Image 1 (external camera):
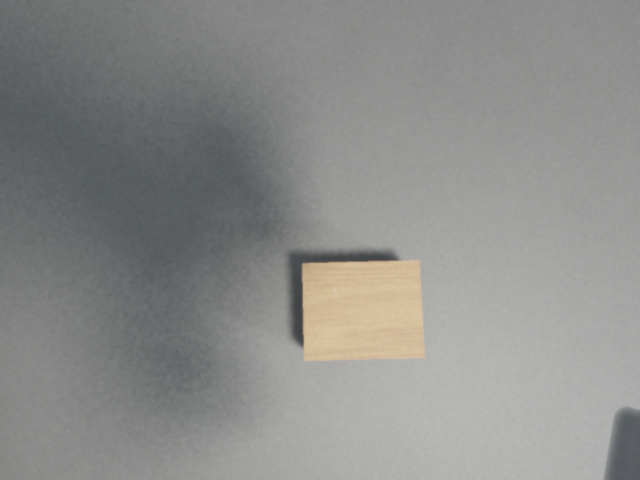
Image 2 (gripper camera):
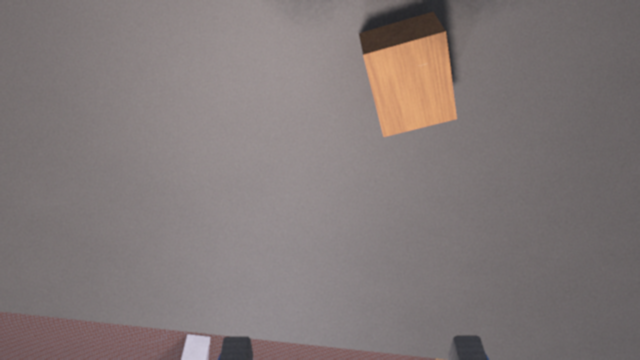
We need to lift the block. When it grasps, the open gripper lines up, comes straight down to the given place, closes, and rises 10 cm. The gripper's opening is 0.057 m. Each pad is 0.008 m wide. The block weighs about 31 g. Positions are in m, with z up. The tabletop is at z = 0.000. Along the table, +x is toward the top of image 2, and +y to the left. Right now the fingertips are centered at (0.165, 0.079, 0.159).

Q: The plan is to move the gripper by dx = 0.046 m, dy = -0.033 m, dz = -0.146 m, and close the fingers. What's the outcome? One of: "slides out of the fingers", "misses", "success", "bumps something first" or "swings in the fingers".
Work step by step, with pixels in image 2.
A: Open fingertips: (346, 14) and (464, 15)
Their height above the table: 0.013 m
Way in: clear.
The fingers overlap it by 0.015 m from their tips.
They meet a corner or a slope.
That's too steep for friction to hold.
Answer: slides out of the fingers
